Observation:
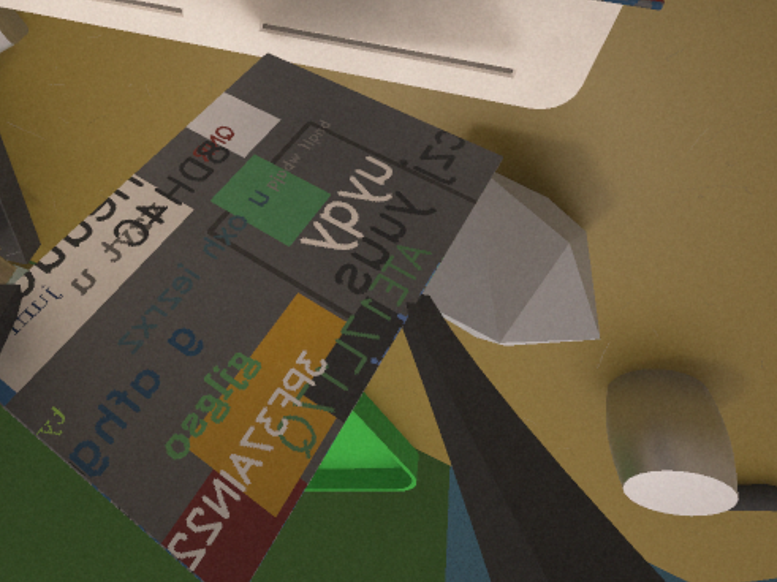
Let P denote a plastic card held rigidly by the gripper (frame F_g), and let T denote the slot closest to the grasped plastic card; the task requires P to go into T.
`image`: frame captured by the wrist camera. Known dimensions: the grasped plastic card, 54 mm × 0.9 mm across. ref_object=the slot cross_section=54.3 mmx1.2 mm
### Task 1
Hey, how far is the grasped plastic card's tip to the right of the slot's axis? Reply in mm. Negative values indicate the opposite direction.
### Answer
1.0
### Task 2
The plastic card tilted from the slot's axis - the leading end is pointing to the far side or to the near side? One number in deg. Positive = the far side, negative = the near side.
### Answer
-7
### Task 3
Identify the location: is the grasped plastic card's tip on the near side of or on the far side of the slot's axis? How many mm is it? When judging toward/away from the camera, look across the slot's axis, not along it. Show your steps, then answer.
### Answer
Leading end at (376, 101), slot at (383, 49)
Gap along the axis ≈ 13.1 mm
Pushed straight in, it lands at (383, 67)
Its miss has a component of 18.2 px to the far side
Scale that way ≈ 4.02 px/mm
Offset = 18.2 / 4.02 = 4.5 mm
So: far side, 4.5 mm
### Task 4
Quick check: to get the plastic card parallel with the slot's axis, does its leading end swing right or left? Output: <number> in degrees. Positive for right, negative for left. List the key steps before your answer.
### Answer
Leading end at (376, 101)
50 mm back along its center line: (231, 272)
If it were straight, that would be at (333, 293)
The difference has a component of 107.8 px left
At about 6.43 px/mm, that's 107.8 / 6.43 = 16.8 mm
Its rear end leans asin(16.8 / 50) = 20° that way, so its leading end points right
So: -20
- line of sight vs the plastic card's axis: 45°
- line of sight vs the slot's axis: 30°
